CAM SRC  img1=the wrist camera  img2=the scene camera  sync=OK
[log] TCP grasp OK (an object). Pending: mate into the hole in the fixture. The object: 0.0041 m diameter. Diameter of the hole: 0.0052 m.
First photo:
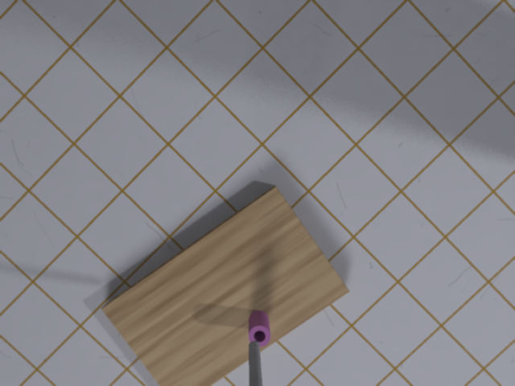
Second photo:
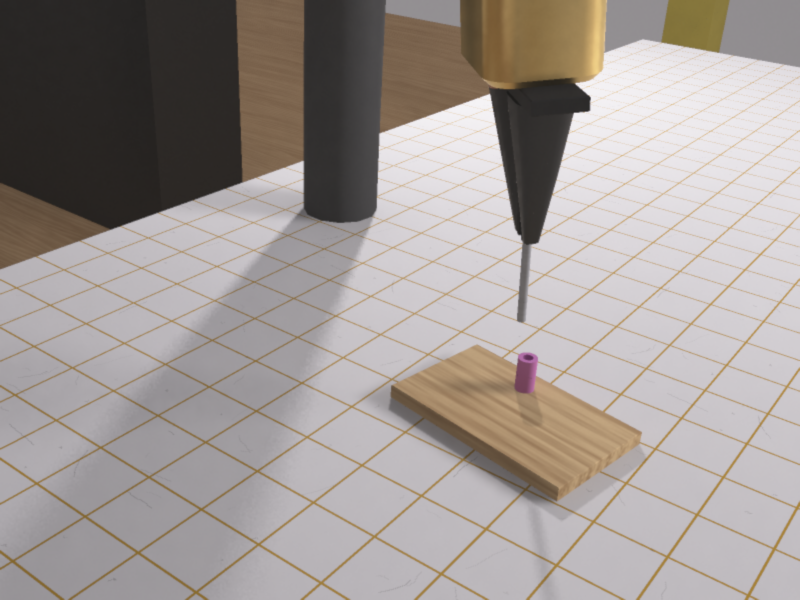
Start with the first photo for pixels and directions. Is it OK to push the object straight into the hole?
No. Swing the object's back end 2.1° away from the viewer, pivoting on its tip. Shift the object 2.3 mm to the right and 6.5 mm away from the viewer. Then slide it straight in.
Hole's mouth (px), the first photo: (259, 336)
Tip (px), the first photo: (254, 345)
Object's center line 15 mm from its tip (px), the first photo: (254, 365)
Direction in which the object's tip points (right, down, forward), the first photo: [-0.02, -0.05, 1.00]
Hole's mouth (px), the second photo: (528, 357)
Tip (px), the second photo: (521, 320)
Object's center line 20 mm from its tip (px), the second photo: (524, 281)
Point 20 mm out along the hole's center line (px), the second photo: (532, 320)
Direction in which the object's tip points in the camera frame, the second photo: [-0.01, 0.89, 0.46]
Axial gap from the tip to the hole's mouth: 21.4 mm
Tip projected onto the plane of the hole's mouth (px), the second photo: (516, 360)
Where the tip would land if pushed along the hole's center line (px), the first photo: (253, 322)
